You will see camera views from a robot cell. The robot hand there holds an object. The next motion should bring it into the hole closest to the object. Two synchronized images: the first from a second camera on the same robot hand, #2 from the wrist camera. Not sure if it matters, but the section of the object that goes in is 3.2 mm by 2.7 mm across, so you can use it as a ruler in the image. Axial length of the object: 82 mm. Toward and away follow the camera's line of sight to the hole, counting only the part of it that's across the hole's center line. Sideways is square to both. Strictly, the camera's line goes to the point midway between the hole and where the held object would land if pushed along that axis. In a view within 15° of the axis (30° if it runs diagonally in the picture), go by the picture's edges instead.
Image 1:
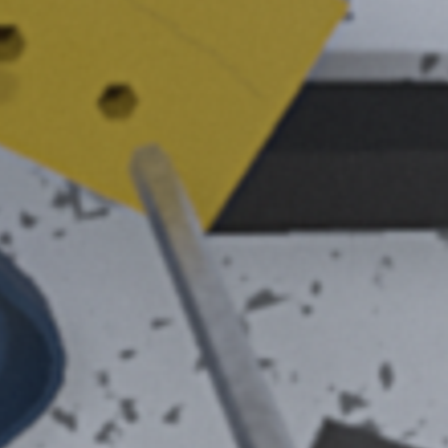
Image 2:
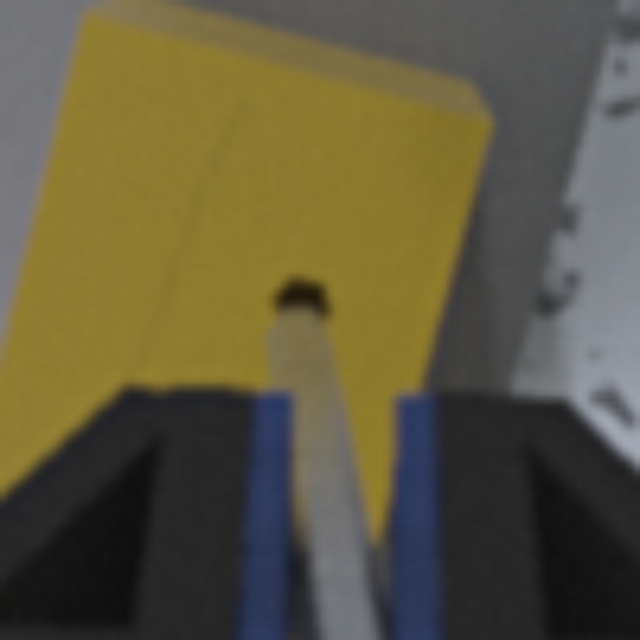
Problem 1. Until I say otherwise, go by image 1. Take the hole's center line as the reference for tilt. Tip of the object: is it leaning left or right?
Right.

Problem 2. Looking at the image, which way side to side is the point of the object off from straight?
Right

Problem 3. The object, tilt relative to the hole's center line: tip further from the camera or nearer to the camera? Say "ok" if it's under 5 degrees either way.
ok

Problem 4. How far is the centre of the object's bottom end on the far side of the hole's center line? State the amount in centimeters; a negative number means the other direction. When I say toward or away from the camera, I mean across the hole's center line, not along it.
0.00

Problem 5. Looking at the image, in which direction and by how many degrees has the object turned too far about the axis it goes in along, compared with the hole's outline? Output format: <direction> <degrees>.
counterclockwise 14

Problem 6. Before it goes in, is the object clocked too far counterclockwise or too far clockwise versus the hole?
counterclockwise
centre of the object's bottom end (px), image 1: (148,161)
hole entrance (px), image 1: (117,102)
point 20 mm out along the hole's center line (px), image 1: (180,224)
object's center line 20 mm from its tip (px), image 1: (209,311)
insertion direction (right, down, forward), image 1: [-0.30, -0.59, 0.75]
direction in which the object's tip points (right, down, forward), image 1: [-0.27, -0.63, 0.73]
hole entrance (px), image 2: (302,306)
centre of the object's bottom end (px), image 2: (297,336)
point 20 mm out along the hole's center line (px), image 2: (293,369)
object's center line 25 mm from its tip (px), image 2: (313,441)
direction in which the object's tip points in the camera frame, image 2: [-0.03, -0.21, 0.98]
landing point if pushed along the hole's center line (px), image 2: (301,305)
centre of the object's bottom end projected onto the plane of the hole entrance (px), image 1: (118,102)
